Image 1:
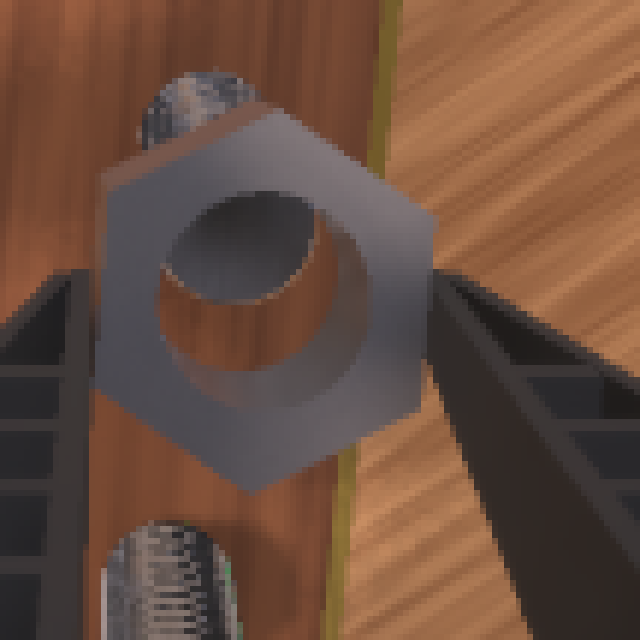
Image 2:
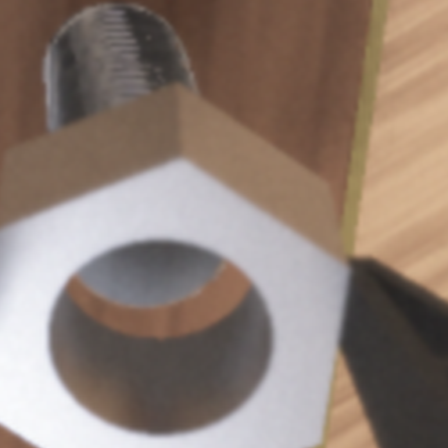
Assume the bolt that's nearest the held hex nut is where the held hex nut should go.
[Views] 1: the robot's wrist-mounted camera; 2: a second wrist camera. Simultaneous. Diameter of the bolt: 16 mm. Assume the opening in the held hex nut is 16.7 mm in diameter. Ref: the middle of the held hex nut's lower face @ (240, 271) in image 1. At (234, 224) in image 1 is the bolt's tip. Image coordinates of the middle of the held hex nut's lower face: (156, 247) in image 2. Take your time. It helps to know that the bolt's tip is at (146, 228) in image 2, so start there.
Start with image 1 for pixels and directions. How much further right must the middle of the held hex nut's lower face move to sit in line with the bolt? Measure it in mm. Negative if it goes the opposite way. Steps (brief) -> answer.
Leading end at (240, 271), bolt at (234, 224)
Gap along the axis ≈ 8.7 mm
Pushed straight on, it lands at (233, 246)
Its miss has a component of 0.9 px left
Scale that way ≈ 11.02 px/mm
Offset = 0.9 / 11.02 = 0.1 mm
So: 0.1

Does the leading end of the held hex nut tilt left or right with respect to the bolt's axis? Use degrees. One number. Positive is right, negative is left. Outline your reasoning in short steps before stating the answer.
Leading end at (240, 271)
10 mm back along its center line: (258, 293)
If it were straight, that would be at (250, 305)
The difference has a component of 7.8 px right
At about 12.57 px/mm, that's 7.8 / 12.57 = 0.6 mm
Its back end leans asin(0.6 / 10) = 3° that way, so its leading end points left
So: -3

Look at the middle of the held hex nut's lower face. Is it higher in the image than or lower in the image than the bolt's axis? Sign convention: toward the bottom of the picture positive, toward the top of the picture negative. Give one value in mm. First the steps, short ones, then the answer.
Leading end at (240, 271), bolt at (234, 224)
Gap along the axis ≈ 8.7 mm
Pushed straight on, it lands at (233, 246)
Its miss has a component of 22.6 px toward the bottom of the picture
Scale that way ≈ 10.96 px/mm
Offset = 22.6 / 10.96 = 2.1 mm
So: 2.1

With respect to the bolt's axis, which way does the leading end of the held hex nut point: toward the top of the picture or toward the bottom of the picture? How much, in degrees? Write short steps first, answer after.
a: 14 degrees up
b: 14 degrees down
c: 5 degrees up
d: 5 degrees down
Leading end at (240, 271)
10 mm back along its center line: (258, 293)
If it were straight, that would be at (250, 305)
The difference has a component of 11.8 px toward the top of the picture
At about 12.46 px/mm, that's 11.8 / 12.46 = 0.9 mm
Its back end leans asin(0.9 / 10) = 5° that way, so its leading end points toward the bottom of the picture
So: d
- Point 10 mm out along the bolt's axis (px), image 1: (243, 251)
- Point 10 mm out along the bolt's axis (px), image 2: (156, 278)
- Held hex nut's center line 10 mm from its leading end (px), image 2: (158, 313)
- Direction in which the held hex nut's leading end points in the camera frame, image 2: [0.06, -0.32, 0.94]
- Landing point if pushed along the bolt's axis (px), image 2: (147, 205)

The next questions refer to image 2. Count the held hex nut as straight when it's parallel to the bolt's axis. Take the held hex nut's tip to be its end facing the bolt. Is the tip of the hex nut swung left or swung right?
It's swung right.

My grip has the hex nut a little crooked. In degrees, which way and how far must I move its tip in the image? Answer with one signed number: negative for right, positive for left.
5°

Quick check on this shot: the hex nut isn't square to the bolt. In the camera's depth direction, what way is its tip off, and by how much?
Toward the camera, 5°

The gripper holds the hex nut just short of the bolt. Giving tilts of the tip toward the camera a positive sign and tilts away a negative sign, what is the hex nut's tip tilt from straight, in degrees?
+5°
